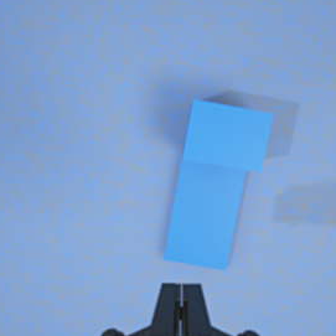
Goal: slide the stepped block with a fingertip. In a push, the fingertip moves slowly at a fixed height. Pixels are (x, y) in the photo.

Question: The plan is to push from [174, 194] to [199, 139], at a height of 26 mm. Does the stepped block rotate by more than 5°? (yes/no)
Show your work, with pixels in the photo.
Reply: In the photo, it goes mostly up.
The center of mass is at [217, 156].
The push's line passes left of the center of mass.
Pushing up, left of the center of mass, turns it clockwise.
Answer: yes
